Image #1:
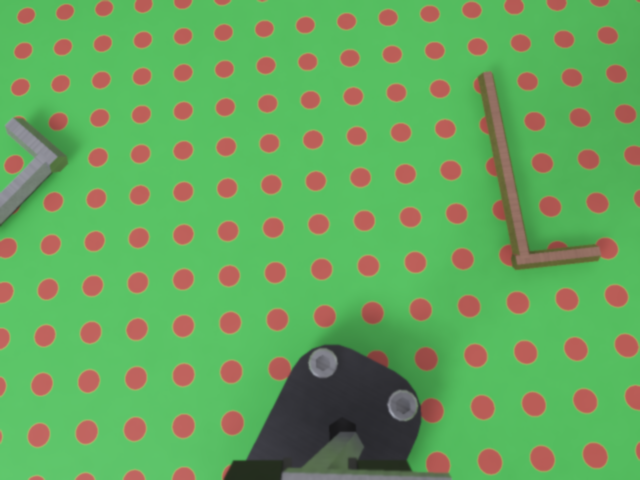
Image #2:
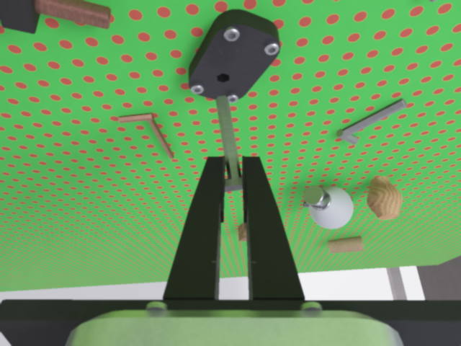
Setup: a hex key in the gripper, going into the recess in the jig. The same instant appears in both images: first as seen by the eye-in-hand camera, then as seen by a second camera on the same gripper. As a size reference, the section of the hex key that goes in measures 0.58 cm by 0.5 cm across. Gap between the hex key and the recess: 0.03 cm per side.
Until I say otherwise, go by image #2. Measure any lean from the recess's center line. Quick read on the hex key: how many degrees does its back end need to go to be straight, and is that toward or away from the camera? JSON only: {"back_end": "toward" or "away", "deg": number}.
{"back_end": "toward", "deg": 3}

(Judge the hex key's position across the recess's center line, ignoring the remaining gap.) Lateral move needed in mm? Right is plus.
1 mm

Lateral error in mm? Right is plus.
-1 mm

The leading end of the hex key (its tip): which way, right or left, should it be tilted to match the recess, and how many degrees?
Right, 6°

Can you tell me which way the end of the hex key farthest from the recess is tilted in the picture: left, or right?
Right
